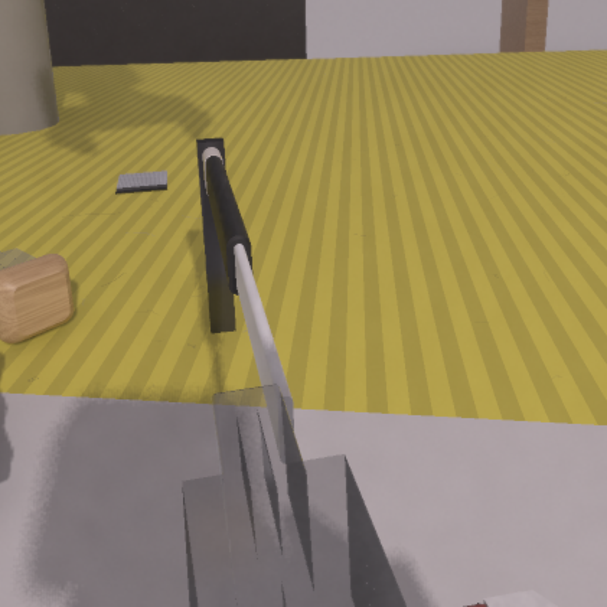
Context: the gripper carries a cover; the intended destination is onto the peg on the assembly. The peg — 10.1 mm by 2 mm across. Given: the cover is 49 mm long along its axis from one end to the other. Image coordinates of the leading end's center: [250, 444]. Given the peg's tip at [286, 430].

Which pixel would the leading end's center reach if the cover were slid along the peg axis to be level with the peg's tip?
[248, 435]
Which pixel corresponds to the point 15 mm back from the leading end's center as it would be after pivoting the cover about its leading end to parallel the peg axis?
[268, 538]
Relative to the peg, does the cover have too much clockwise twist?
No.
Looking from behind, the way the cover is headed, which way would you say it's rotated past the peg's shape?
Counterclockwise.
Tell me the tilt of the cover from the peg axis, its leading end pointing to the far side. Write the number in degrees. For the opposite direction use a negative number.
0
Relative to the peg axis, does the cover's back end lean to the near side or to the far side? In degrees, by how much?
0°
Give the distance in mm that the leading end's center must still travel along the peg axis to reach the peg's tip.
2 mm
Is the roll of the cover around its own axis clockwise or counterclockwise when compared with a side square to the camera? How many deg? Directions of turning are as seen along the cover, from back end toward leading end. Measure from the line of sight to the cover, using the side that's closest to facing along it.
clockwise, 6°
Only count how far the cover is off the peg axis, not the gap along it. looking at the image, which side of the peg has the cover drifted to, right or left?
left
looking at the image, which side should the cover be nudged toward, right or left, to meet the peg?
right
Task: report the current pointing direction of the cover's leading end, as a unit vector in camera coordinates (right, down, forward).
[-0.15, -0.28, 0.95]
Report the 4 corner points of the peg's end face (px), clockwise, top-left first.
[277, 397], [292, 395], [295, 462], [280, 464]
